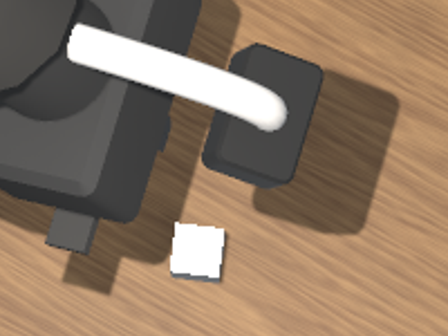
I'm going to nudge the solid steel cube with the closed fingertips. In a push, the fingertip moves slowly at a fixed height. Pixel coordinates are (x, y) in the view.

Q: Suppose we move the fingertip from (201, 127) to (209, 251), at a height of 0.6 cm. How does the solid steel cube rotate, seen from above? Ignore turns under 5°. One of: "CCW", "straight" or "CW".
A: CW
